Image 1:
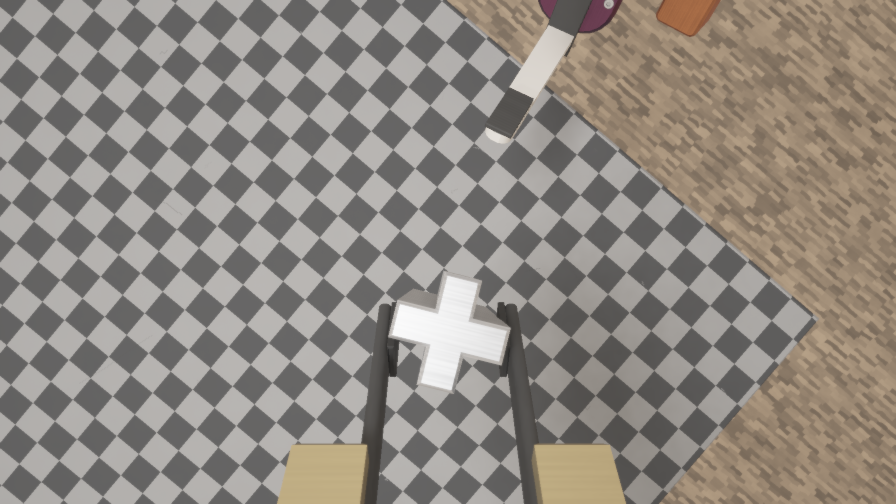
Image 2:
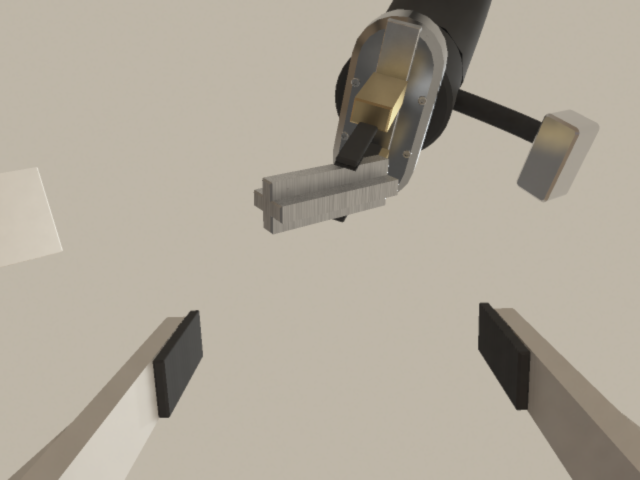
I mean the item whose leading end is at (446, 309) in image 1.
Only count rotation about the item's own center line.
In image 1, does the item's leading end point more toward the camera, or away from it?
Away
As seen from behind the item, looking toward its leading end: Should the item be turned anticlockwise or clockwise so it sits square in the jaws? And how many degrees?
Anticlockwise, 14°
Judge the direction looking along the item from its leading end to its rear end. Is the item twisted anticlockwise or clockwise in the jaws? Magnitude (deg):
Anticlockwise, 14°
